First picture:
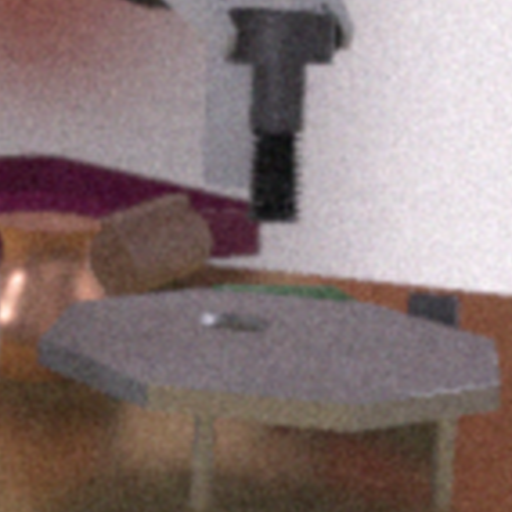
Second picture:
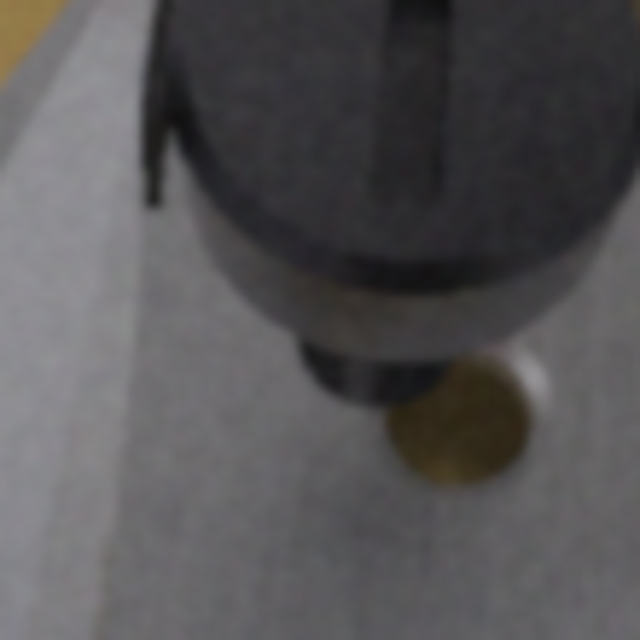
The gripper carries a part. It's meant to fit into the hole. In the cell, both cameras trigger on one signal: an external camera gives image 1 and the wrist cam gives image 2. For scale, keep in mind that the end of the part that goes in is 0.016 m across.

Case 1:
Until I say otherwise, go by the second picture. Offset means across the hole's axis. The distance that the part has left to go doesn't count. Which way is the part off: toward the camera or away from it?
Toward the camera, 3.2 mm.

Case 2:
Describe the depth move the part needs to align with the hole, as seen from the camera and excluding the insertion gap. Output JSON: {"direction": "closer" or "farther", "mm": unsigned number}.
{"direction": "farther", "mm": 3.2}

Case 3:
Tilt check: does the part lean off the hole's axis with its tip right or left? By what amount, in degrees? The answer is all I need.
left, 1°

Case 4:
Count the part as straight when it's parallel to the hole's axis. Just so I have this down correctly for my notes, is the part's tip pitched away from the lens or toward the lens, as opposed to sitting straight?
Away

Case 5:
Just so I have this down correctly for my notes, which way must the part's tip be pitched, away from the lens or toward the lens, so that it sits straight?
Toward

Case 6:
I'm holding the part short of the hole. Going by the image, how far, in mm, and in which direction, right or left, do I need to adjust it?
9.8 mm, right

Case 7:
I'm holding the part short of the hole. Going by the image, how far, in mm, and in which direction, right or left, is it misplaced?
9.8 mm, left
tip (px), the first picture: [273, 220]
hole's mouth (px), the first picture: [235, 322]
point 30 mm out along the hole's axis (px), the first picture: [241, 218]
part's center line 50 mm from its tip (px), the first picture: [279, 43]
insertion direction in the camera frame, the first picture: [-0.03, 0.99, 0.15]
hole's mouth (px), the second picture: [461, 411]
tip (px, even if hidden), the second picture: [378, 334]
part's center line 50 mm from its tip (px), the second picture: [408, 116]
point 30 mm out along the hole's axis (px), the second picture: [487, 317]
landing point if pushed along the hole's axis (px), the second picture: [369, 422]
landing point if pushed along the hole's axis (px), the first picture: [267, 320]

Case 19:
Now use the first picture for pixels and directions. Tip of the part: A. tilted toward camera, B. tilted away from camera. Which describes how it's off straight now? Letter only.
A

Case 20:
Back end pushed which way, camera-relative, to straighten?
Toward the camera.
